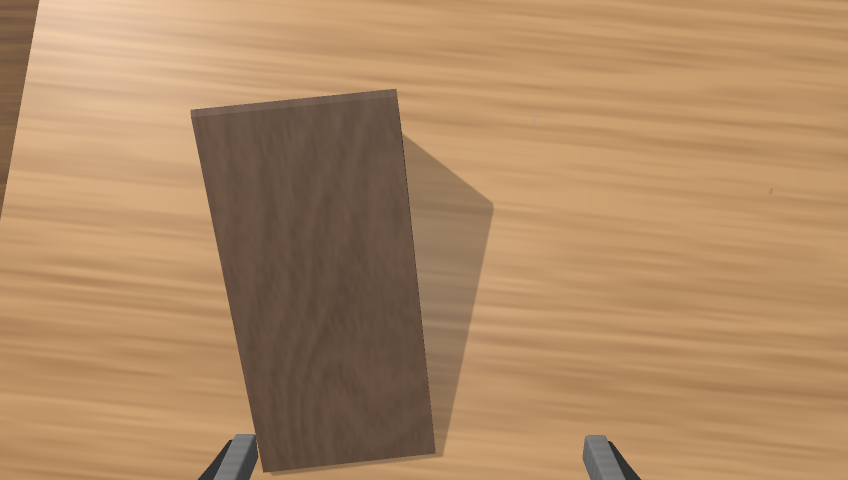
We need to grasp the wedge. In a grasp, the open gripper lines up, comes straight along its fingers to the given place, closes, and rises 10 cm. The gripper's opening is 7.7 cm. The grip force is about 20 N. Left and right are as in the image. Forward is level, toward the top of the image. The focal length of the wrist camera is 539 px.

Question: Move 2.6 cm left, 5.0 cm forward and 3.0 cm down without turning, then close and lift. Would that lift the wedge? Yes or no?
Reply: Yes

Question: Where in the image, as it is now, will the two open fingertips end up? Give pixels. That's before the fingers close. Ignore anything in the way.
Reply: (204, 243) and (461, 245)

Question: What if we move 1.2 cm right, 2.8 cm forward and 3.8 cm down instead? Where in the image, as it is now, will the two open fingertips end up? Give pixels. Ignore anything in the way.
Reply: (334, 316) and (581, 317)
